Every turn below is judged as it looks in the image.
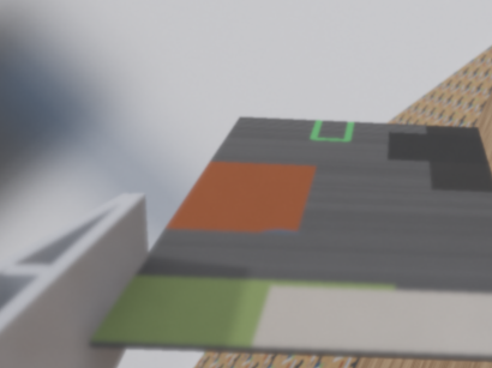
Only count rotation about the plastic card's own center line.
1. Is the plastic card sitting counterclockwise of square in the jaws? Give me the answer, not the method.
No

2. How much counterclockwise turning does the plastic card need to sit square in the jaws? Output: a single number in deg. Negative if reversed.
2

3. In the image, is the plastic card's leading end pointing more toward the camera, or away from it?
Away
